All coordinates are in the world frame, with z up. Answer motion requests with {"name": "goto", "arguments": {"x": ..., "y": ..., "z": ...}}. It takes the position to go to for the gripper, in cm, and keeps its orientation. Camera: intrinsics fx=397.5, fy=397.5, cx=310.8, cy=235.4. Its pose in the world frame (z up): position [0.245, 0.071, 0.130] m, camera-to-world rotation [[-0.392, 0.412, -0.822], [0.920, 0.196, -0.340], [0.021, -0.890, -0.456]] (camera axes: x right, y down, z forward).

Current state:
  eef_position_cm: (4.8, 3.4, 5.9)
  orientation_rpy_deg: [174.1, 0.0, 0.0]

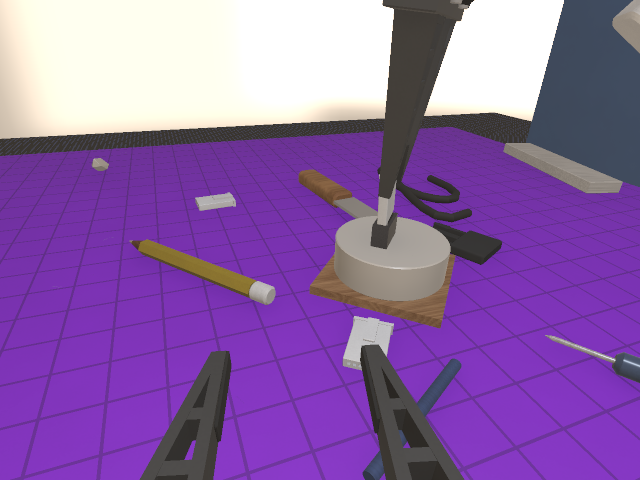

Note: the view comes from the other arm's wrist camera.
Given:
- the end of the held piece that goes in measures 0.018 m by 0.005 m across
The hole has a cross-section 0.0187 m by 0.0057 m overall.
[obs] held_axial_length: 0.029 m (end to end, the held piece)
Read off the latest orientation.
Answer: [174.1, 0.0, 0.0]
